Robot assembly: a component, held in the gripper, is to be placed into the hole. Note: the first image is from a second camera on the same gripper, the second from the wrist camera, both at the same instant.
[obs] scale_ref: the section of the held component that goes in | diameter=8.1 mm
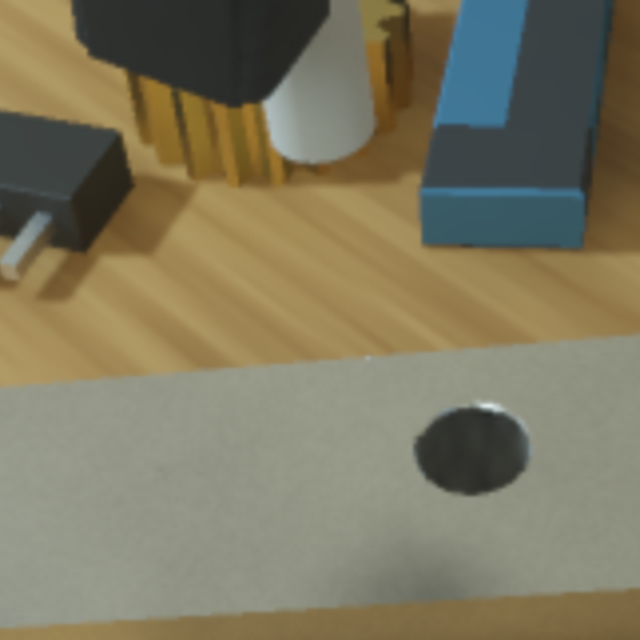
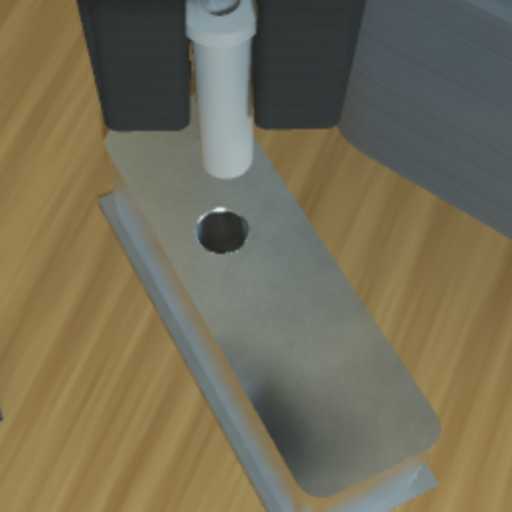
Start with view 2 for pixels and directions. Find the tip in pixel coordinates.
[226, 156]
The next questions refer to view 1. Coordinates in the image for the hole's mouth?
[472, 448]
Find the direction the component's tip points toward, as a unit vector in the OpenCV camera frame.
[0.18, 0.59, 0.79]
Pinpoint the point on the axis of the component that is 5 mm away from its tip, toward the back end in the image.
[313, 72]
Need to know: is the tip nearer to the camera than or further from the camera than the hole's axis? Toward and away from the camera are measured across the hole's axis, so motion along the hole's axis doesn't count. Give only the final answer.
further
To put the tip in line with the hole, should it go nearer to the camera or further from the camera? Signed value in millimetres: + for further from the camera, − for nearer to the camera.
-5
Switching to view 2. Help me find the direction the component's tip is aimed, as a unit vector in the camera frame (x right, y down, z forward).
[0.05, 0.33, 0.94]
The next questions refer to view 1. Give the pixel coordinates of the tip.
[322, 128]
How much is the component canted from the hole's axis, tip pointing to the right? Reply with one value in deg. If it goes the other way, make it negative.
2
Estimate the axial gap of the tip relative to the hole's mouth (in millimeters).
34
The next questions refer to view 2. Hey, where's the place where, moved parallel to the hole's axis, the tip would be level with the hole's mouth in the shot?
[226, 278]
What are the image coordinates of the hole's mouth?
[222, 231]
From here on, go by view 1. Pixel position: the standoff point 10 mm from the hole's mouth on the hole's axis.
[469, 374]
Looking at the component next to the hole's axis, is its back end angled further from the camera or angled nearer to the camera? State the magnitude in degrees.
3° further
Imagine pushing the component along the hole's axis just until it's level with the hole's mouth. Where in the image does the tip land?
[361, 421]
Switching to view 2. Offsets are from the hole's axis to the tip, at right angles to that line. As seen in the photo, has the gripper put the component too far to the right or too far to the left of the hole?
It has put it too far to the right.
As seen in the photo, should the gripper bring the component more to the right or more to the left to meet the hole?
It should bring it more to the left.
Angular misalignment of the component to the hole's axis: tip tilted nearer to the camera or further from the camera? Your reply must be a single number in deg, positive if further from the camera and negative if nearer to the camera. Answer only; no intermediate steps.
3
